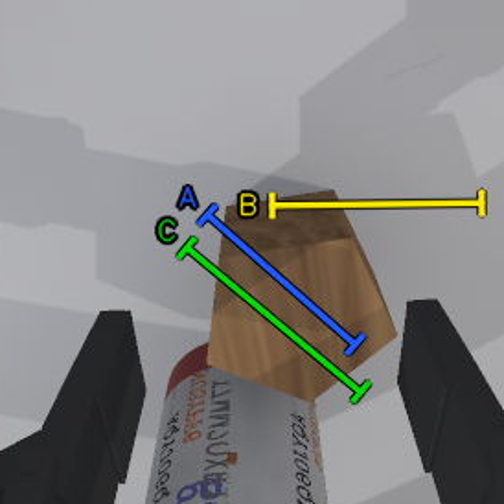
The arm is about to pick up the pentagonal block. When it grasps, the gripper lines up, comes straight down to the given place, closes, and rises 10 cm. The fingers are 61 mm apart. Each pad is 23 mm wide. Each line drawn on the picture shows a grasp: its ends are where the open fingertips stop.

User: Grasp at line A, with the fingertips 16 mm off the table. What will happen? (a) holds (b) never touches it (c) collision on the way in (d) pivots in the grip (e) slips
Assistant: a
